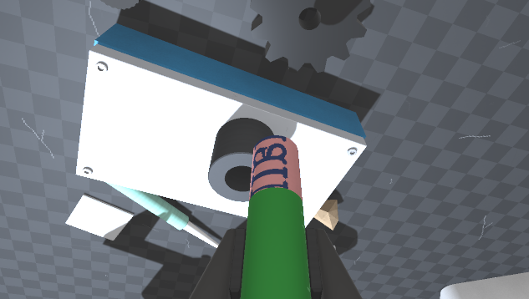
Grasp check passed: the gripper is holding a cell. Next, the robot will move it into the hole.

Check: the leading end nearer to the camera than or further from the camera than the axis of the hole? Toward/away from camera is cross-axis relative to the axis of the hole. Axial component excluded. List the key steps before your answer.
Leading end at (275, 152), hole at (242, 179)
Gap along the axis ≈ 18.3 mm
Pushed straight in, it lands at (274, 119)
Its miss has a component of 60.1 px nearer to the camera
Scale that way ≈ 1.96 px/mm
Offset = 60.1 / 1.96 = 30.7 mm
=> Nearer
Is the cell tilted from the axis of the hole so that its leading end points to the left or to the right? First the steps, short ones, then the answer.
Leading end at (275, 152)
30 mm back along its center line: (275, 235)
If it were straight, that would be at (279, 233)
The difference has a component of 3.3 px to the left
At about 4.15 px/mm, that's 3.3 / 4.15 = 0.8 mm
Its back end leans asin(0.8 / 30) = 2° that way, so its leading end points to the right
=> Right
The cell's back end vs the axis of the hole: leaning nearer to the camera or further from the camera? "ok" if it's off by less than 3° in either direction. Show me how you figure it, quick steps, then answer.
If it were straight, the cell would be seen about 40° from end-on
It's seen about 42° from end-on
Its back end leans 42 - 40 = 2° further from the camera, so its leading end points nearer to the camera
=> ok
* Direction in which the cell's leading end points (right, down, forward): [0.00, -0.58, 0.81]
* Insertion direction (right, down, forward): [-0.03, -0.56, 0.83]
